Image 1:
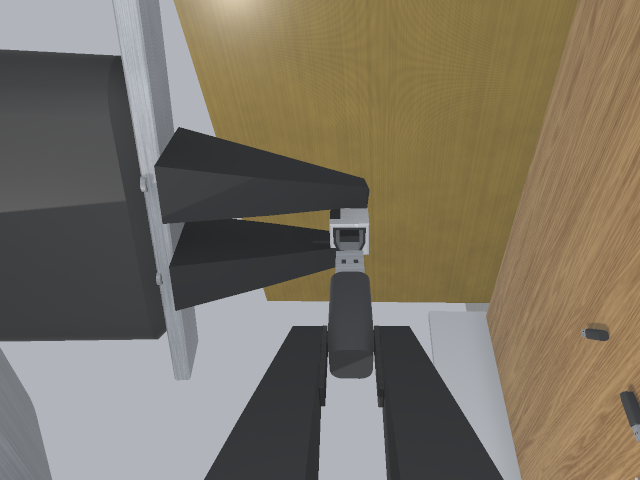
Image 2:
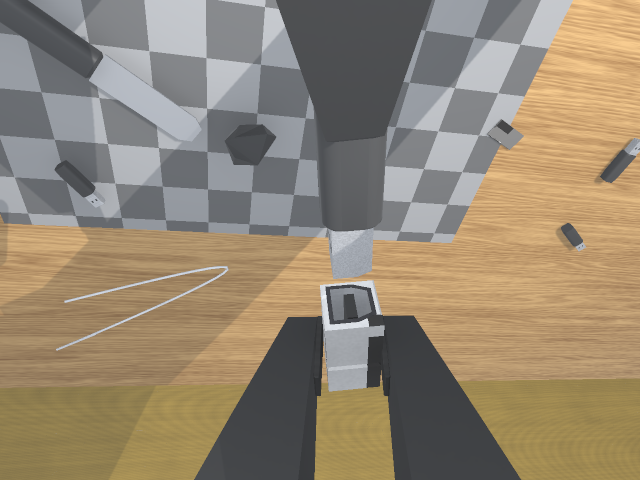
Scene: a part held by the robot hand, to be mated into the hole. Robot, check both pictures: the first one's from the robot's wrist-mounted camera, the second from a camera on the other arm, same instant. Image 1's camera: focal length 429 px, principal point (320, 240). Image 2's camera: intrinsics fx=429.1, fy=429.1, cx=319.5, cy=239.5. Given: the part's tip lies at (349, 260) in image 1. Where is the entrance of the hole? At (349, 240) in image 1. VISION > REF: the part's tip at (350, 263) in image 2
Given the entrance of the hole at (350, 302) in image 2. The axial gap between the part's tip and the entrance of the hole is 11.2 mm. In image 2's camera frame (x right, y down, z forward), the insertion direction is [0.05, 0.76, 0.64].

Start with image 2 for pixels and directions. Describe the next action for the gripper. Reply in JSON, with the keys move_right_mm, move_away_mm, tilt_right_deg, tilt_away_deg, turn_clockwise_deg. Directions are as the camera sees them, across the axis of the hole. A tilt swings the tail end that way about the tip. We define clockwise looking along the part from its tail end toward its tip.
{"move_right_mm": 0.1, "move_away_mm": 0.0, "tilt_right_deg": 0, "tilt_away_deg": 0, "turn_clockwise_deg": 0}
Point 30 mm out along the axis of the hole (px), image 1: (350, 301)
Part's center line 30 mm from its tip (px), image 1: (350, 332)
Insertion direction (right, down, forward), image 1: [0.05, -0.54, 0.84]
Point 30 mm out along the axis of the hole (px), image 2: (350, 179)
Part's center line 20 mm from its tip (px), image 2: (349, 172)
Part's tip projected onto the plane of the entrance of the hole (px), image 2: (350, 302)
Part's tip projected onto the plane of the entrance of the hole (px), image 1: (349, 240)
